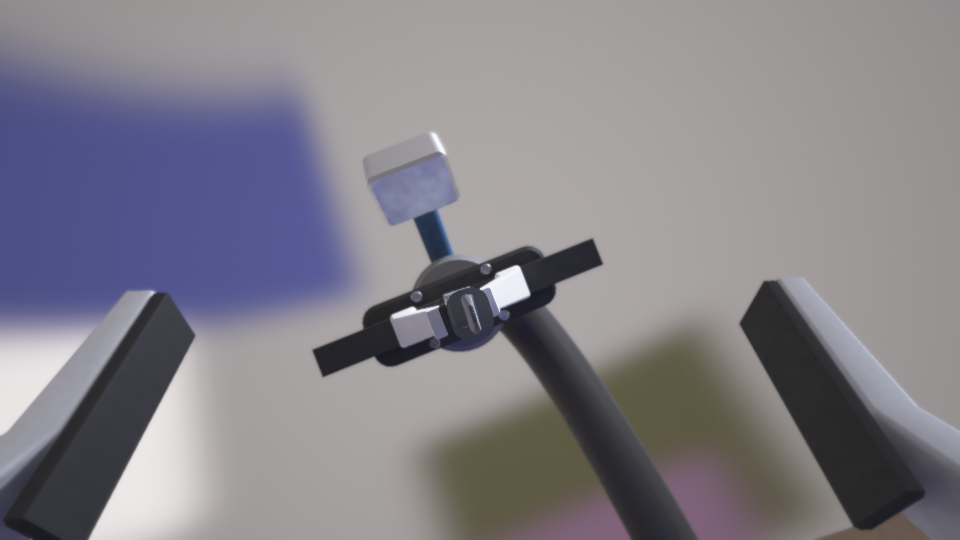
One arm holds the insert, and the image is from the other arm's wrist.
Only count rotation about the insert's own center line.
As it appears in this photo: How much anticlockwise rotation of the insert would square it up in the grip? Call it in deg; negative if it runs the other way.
4
